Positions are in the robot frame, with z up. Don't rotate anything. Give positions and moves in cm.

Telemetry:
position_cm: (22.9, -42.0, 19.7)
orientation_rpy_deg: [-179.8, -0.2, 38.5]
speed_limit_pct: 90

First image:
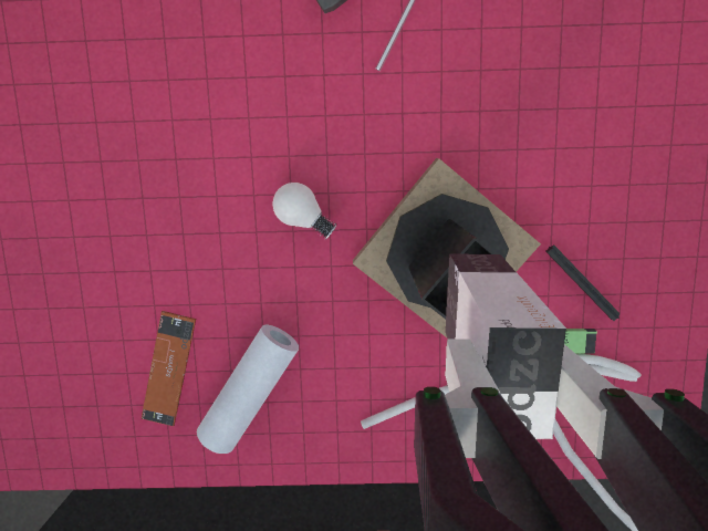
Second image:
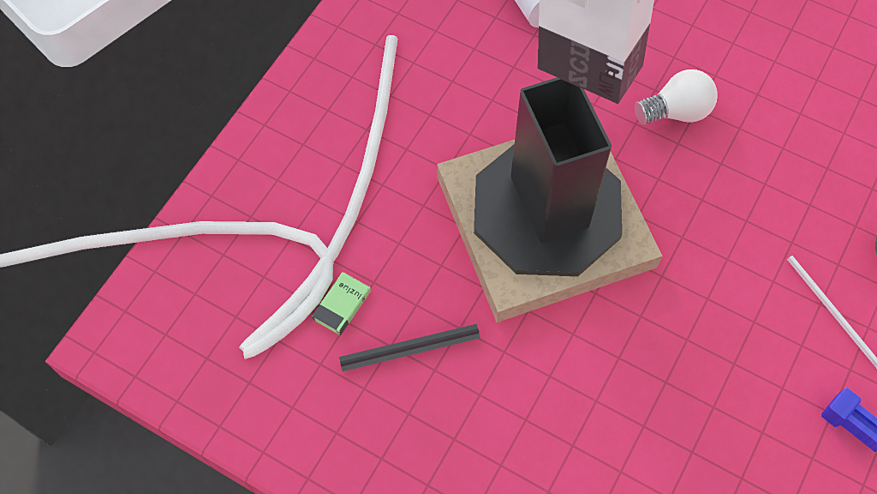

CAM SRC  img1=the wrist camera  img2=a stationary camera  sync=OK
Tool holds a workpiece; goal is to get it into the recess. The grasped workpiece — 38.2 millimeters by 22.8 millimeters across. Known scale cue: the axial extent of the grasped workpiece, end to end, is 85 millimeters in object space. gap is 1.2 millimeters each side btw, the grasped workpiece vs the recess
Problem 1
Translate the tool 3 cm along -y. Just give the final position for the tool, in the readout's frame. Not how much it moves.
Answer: (22.9, -45.0, 19.7)
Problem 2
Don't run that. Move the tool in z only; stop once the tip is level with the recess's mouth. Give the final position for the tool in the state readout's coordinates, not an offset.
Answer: (22.9, -42.0, 16.1)
